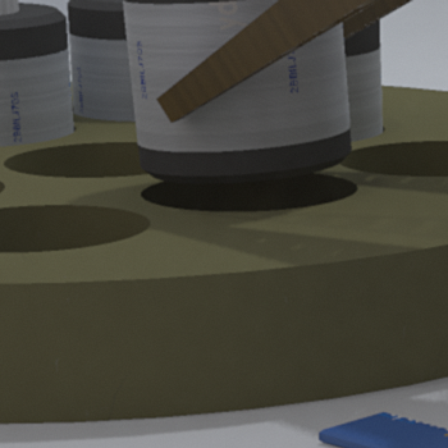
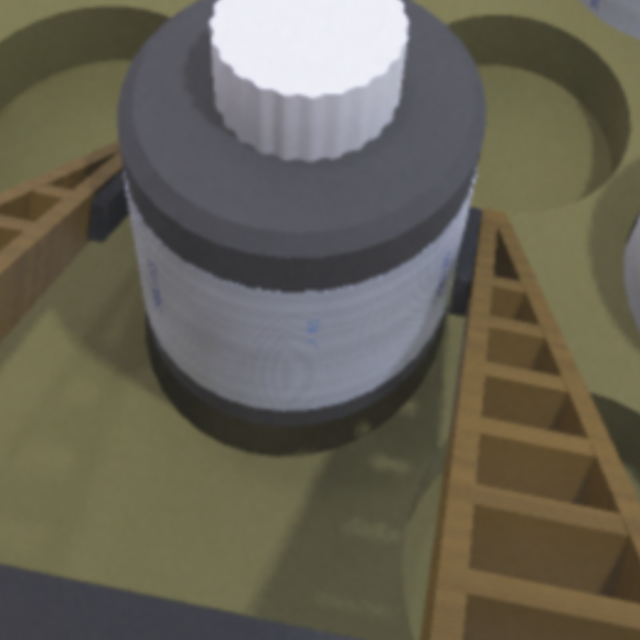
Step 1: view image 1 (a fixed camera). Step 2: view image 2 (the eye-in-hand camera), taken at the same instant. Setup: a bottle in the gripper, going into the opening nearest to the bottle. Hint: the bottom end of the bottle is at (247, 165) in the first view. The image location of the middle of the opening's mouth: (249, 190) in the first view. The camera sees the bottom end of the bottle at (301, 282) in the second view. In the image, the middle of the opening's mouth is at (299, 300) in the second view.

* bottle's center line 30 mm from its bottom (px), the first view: (234, 30)
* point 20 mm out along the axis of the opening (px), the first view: (246, 100)
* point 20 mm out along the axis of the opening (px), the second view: (300, 238)
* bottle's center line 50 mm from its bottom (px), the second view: (309, 76)
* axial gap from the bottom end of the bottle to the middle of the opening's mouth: 5 mm
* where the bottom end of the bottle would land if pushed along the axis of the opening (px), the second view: (301, 297)
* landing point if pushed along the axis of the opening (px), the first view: (248, 190)
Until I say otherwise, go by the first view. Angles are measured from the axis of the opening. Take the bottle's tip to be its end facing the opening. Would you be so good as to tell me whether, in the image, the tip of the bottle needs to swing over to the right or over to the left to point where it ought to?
It needs to swing 3° over to the left.
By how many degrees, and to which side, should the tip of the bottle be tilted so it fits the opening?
3° to the left
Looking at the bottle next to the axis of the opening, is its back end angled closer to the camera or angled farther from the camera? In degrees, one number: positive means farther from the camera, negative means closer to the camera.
1
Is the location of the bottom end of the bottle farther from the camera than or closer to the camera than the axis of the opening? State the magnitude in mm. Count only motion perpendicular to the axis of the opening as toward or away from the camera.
0 mm
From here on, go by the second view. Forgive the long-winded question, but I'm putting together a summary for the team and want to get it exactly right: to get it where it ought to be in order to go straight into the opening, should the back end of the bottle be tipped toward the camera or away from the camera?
Toward
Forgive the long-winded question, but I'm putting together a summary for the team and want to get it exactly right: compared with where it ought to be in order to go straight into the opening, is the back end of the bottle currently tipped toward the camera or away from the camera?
Away
